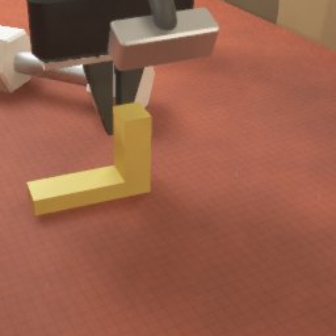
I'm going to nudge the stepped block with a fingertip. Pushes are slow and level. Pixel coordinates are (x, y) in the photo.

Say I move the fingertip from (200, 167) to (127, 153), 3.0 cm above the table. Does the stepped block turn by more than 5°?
Yes.
